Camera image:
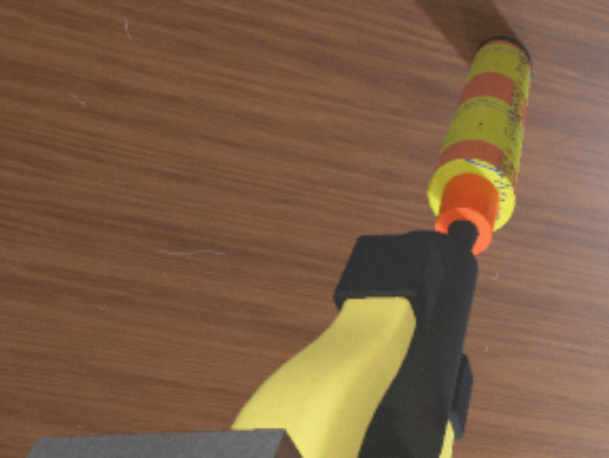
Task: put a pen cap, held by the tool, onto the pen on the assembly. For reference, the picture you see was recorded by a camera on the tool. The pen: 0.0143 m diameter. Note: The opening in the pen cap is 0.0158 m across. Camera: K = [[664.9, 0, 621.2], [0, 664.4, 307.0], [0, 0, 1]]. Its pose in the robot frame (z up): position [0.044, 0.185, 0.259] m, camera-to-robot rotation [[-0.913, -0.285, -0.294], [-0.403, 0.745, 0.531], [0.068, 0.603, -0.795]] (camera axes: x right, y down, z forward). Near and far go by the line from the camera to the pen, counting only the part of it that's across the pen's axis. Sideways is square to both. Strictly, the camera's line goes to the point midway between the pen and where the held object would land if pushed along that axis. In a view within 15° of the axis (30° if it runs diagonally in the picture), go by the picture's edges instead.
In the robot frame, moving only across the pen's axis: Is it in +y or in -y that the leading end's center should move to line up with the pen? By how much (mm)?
+y, 1 mm
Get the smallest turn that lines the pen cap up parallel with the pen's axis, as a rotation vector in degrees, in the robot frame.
[7, 0, 0]
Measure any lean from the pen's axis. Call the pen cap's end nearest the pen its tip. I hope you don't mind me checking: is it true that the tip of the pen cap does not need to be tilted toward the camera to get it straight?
Yes
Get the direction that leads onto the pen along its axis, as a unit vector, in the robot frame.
[0.00, 0.00, -1.00]
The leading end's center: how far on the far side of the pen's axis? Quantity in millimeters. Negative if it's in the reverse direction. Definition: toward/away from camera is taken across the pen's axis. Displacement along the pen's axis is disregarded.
-1
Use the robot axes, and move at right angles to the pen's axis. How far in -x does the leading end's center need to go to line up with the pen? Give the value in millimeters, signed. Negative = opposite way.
4
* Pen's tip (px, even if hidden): [457, 257]
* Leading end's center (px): [433, 264]
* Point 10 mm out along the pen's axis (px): [451, 284]
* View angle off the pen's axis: 34°
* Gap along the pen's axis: 7 mm
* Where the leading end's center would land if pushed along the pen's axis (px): [438, 247]
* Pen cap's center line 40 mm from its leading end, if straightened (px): [393, 402]
